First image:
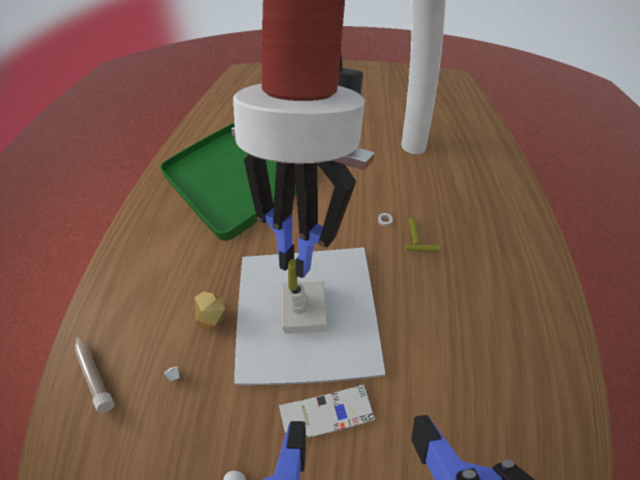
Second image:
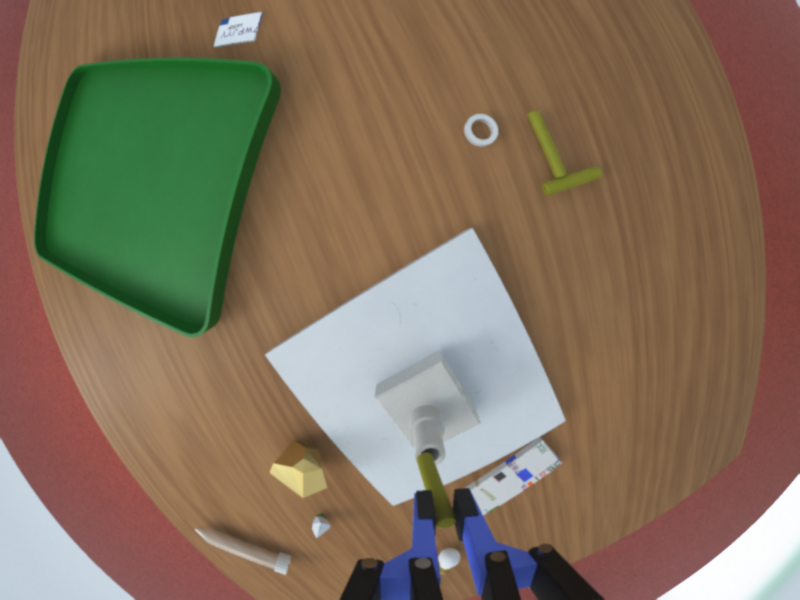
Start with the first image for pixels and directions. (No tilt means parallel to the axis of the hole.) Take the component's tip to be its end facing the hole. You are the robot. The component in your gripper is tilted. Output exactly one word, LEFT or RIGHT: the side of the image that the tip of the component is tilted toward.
LEFT
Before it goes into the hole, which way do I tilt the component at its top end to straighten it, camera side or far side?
Far side
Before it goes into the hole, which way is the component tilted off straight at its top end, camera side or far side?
Camera side
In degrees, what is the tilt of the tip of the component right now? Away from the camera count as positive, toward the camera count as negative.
+5°
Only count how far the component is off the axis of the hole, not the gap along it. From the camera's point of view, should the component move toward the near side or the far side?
Toward the near side.
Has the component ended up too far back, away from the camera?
Yes
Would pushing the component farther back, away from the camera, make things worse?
Yes
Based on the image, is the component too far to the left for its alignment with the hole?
Yes
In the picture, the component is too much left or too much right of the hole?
Too much left
